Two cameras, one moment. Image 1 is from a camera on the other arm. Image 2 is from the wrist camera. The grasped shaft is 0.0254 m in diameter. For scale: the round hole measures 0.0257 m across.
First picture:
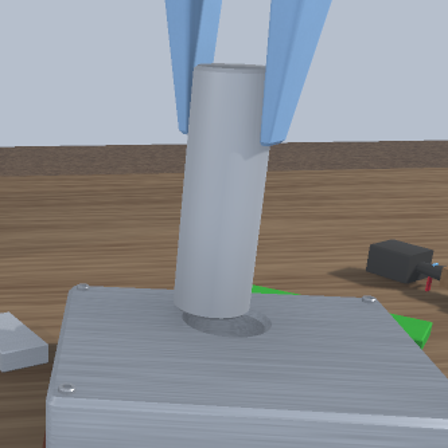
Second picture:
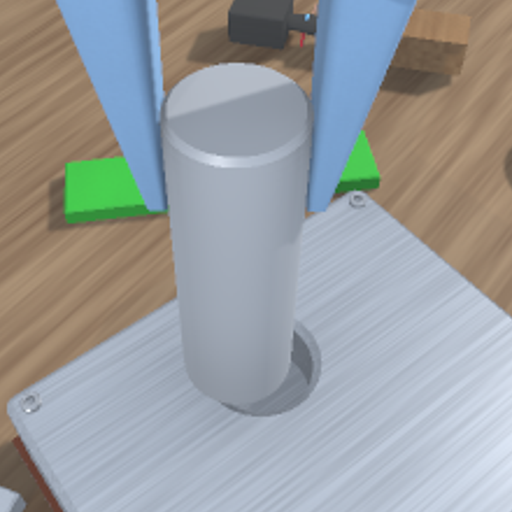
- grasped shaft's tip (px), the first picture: (210, 306)
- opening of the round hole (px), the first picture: (226, 319)
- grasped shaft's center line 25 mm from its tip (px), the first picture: (218, 236)
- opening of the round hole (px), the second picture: (260, 360)
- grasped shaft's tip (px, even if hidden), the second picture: (237, 358)
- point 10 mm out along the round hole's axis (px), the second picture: (260, 338)
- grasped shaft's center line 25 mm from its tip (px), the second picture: (237, 297)
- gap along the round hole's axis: 3.6 mm
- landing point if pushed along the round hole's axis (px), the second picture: (237, 365)
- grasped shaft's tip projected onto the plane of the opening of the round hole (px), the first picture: (209, 316)

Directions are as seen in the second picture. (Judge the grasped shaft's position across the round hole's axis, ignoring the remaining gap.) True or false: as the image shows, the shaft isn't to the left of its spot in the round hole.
False

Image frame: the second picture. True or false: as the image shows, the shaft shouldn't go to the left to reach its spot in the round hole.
True

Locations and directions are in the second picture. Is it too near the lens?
Yes

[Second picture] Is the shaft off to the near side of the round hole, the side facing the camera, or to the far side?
near

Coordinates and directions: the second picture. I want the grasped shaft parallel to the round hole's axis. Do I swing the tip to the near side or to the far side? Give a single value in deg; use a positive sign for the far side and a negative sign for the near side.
0.0
